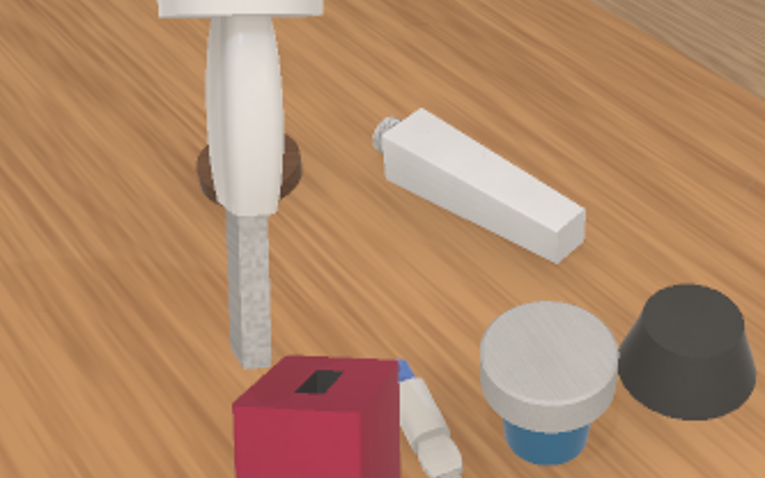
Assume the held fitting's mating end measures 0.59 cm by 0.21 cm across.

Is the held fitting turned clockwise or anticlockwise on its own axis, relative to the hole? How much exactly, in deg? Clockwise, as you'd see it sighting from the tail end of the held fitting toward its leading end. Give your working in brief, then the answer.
Across its leading end, its midline runs from [238, 360] to [263, 358]
Matched to the hole, that would run from [238, 358] to [262, 359]
So it's rolled about 30° anticlockwise
Answer: 30 degrees anticlockwise
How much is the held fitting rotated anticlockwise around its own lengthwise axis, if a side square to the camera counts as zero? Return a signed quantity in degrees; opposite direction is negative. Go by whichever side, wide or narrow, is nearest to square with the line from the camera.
+9
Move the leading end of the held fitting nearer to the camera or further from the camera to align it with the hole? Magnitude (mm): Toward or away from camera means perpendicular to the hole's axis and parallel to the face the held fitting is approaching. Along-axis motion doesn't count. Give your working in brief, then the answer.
Leading end at [250, 359], hole at [320, 381]
Gap along the axis ≈ 3.6 mm
Pushed straight in, it lands at [252, 405]
Its miss has a component of 20.1 px nearer to the camera
Scale that way ≈ 3.92 px/mm
Offset = 20.1 / 3.92 = 5.1 mm
Answer: 5.1 mm further
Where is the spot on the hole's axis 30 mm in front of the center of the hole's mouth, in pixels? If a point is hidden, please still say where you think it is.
[309, 7]
